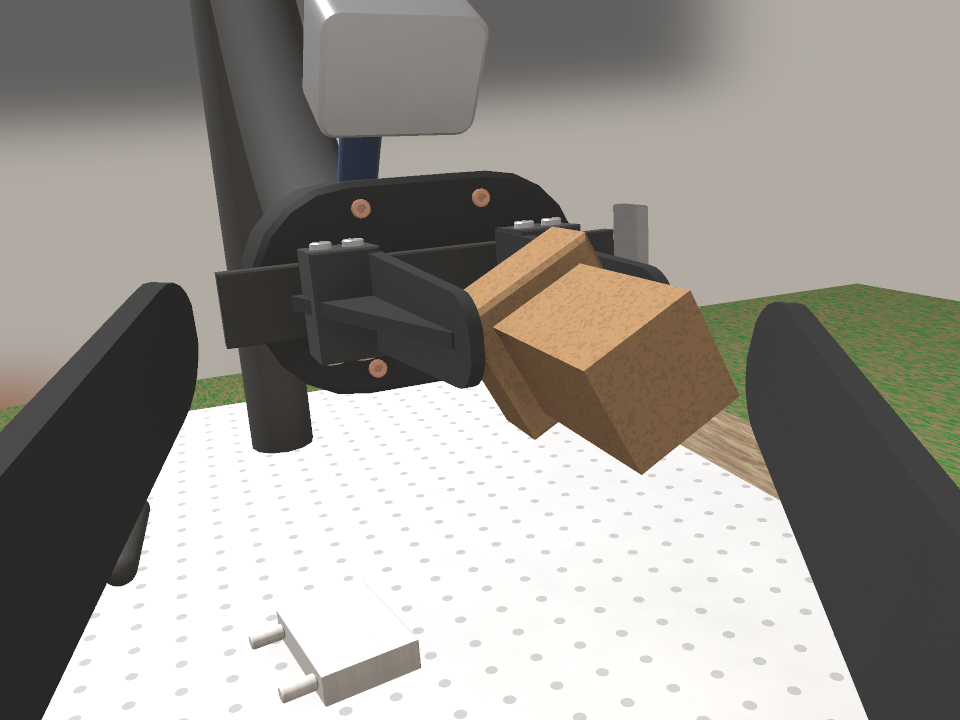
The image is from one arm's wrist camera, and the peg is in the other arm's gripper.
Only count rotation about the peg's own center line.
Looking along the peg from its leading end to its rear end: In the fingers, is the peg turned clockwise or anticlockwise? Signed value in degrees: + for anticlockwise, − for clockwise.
+28

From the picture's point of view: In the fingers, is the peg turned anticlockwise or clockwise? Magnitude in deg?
28 degrees anticlockwise

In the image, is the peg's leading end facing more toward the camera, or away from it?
Toward

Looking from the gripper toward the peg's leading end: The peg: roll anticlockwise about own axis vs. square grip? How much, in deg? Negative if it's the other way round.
-28
